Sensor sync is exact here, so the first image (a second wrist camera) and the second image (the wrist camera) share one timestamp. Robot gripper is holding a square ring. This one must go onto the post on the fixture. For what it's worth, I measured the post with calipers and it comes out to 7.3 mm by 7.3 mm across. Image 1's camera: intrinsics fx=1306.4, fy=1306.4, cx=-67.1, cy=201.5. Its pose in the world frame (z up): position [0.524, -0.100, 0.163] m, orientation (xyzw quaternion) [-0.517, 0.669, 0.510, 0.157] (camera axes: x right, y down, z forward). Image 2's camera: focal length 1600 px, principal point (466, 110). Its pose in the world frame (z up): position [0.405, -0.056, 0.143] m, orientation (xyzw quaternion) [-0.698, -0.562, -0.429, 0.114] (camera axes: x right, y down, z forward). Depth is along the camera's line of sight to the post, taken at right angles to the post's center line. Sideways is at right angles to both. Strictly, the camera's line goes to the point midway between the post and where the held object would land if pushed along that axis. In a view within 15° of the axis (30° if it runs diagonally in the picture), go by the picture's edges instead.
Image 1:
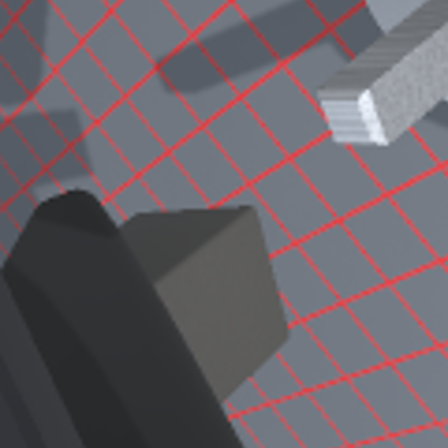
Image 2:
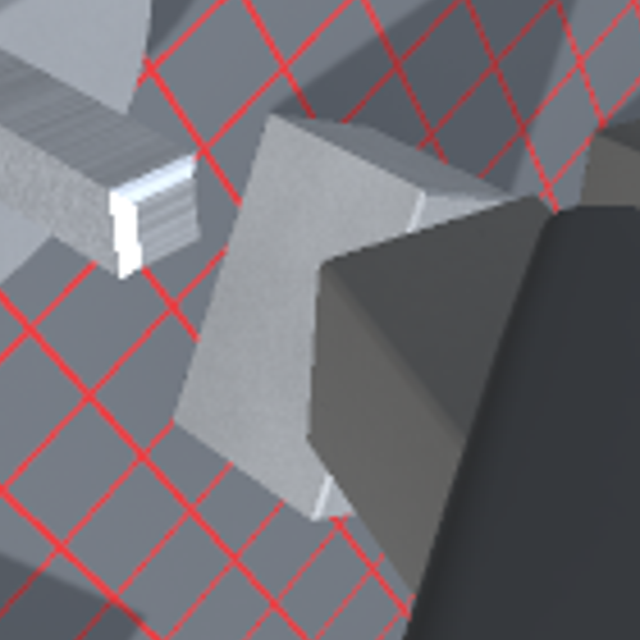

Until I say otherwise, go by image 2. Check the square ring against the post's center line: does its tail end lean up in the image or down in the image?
Down
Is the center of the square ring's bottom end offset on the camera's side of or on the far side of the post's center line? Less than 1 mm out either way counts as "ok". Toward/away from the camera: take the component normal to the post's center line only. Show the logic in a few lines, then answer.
Image 2: leading end at (420, 317), post at (166, 221)
Image 1: leading end at (211, 274), post at (345, 121)
Let g be the gap along the axis, d the offset away from image 2's camera, and s the offset downward in image 2
s ≈ -2.8 mm
In image 2 it looks 16.0 mm out along the axis: 0.71 g + 0.71 d + 0.01 s = 16.0
In image 1 it looks 3.4 mm across the axis (down is positive): -0.97 d - 0.23 s = 3.4
Solving: g = 25.4 mm, d = -2.8 mm
So: Camera's side
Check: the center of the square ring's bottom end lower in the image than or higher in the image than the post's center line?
Higher
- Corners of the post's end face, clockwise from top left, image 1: (320, 101), (357, 100), (371, 141), (334, 140)
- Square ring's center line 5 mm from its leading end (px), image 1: (187, 294)
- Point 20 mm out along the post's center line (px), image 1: (232, 214)
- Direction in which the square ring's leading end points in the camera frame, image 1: [0.64, -0.37, 0.67]
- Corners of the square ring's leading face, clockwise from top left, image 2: (316, 258), (538, 188), (508, 367), (304, 444)
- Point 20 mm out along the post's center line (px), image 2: (359, 335)
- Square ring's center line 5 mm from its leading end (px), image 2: (463, 370)
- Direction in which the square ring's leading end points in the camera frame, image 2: [-0.53, -0.53, 0.66]
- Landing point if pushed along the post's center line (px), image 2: (162, 171)
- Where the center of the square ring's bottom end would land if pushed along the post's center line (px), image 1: (356, 152)
